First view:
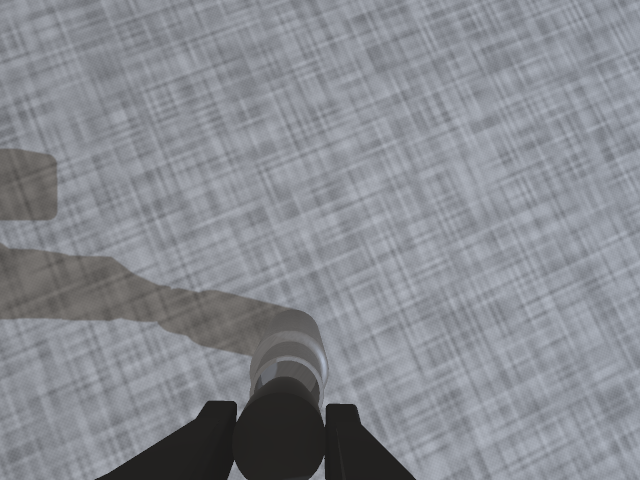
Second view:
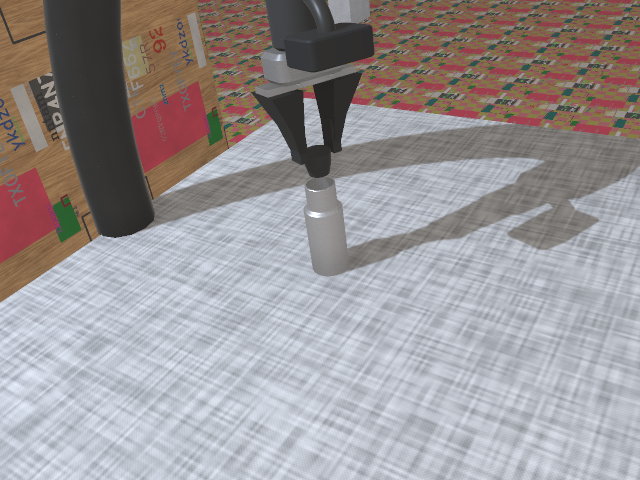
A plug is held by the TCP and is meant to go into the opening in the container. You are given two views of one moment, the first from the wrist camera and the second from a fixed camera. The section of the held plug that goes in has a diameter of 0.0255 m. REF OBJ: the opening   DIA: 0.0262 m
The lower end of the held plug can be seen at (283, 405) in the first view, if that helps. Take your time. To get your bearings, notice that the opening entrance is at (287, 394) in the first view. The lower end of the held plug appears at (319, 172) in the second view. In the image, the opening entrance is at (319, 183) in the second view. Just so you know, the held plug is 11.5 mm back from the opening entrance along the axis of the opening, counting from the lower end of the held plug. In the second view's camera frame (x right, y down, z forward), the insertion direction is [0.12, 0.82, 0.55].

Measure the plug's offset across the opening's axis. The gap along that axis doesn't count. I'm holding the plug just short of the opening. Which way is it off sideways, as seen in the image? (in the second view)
Right.

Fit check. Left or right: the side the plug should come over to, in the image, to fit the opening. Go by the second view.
Left
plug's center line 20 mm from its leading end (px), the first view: (280, 436)
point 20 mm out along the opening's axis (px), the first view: (284, 419)
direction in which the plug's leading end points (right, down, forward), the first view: [-0.05, 0.09, 0.99]
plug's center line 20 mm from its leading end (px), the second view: (316, 153)
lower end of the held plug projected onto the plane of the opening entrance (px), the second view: (320, 183)
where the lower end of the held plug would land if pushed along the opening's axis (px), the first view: (285, 392)

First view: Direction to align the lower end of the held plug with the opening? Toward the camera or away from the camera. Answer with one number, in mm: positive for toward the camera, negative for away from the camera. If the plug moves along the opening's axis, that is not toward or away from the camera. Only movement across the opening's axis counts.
-0.7
